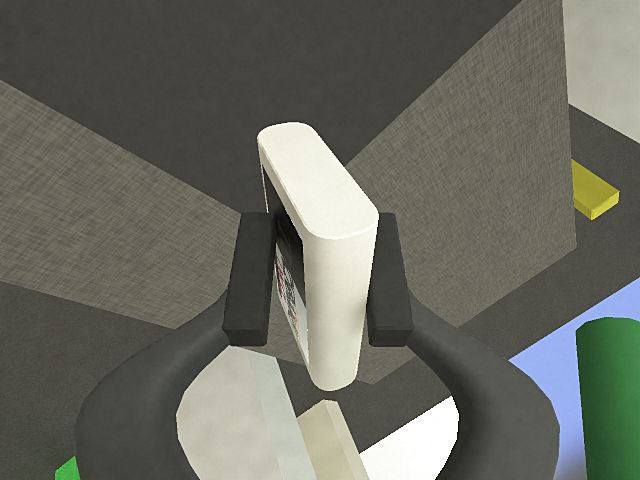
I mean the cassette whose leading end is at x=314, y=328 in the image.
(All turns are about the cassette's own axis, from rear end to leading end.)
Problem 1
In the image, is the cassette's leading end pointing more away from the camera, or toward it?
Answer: Away
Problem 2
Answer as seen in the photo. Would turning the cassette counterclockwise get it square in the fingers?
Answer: No
